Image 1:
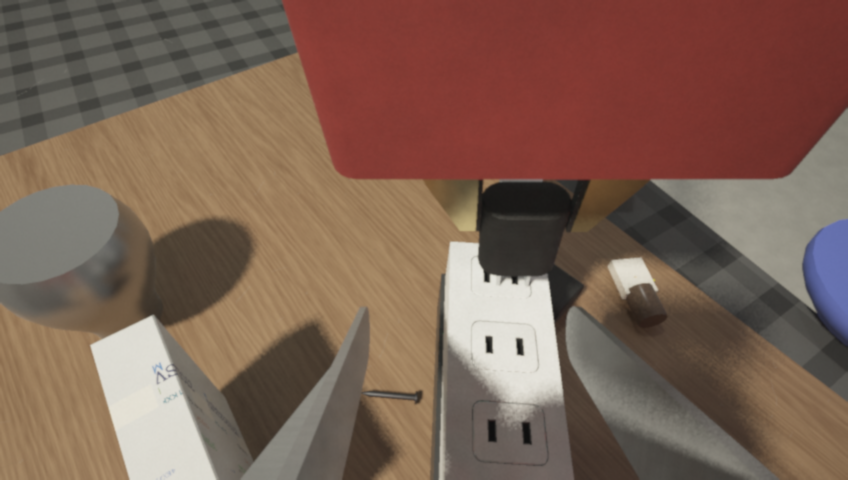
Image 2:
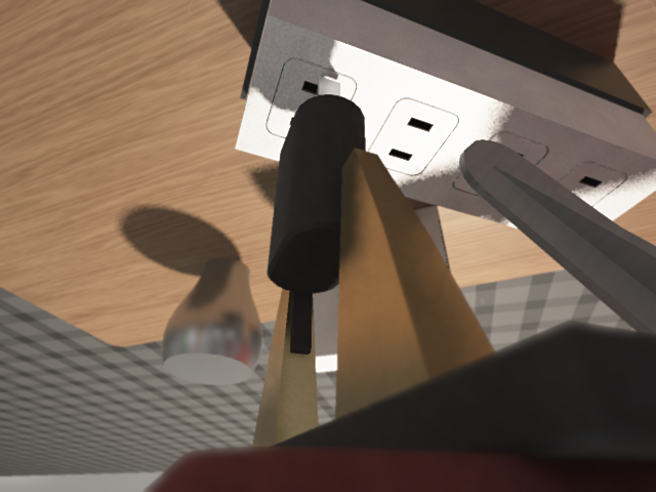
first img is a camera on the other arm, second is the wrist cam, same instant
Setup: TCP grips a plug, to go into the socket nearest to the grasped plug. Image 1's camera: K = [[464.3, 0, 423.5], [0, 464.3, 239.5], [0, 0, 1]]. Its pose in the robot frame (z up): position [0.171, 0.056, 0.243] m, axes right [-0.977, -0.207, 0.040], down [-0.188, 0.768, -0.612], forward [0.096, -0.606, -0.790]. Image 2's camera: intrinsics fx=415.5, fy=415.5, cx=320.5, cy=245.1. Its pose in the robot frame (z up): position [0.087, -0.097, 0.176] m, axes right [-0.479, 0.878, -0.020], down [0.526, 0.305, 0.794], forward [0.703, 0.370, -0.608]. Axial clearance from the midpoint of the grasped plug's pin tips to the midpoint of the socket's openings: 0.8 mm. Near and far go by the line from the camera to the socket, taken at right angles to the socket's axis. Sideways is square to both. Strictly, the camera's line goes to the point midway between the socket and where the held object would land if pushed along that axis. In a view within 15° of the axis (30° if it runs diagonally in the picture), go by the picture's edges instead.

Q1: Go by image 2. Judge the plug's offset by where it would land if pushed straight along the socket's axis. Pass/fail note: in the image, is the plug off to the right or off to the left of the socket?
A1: Off to the right
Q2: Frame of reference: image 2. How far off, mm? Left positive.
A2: -3.6 mm
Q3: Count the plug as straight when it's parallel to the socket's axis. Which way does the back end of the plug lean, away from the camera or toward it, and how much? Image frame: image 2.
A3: Away from the camera, 5.6 degrees.
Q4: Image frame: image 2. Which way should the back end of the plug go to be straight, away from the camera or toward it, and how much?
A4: Toward the camera, 5.6 degrees.
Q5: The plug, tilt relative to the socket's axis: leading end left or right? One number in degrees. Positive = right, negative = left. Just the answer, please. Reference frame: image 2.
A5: 0.1
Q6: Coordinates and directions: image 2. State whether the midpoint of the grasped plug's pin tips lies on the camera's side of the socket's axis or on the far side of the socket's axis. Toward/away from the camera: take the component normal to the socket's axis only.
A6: Camera's side
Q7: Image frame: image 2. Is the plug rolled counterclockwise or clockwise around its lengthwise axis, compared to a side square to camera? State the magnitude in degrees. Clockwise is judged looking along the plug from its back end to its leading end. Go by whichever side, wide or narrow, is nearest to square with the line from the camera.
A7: 17.9° clockwise
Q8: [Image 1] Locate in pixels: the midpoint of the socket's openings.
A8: (500, 276)
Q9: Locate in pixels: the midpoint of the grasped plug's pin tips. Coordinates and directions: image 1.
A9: (511, 280)
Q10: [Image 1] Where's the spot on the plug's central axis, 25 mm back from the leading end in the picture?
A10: (517, 248)
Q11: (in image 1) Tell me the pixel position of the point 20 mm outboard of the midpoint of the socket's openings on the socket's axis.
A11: (508, 250)
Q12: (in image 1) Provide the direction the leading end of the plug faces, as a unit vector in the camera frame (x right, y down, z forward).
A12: [0.06, 0.60, 0.80]
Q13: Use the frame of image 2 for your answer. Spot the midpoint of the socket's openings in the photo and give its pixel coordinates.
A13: (309, 107)
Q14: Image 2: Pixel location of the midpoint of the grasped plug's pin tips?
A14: (321, 98)
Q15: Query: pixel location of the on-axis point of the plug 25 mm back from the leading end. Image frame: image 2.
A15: (319, 162)
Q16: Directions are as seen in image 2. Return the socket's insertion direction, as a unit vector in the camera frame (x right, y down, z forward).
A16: [0.02, -0.79, 0.61]
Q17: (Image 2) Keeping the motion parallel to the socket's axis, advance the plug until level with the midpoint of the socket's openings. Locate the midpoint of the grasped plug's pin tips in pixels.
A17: (321, 97)
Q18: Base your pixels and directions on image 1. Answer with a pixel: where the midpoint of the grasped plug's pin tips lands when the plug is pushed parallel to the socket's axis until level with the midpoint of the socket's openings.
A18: (511, 281)
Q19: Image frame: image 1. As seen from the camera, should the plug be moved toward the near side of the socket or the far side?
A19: far
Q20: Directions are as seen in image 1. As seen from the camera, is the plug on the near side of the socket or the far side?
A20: near
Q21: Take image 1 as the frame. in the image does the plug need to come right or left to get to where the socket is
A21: left
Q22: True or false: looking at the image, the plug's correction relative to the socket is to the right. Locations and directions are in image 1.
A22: False
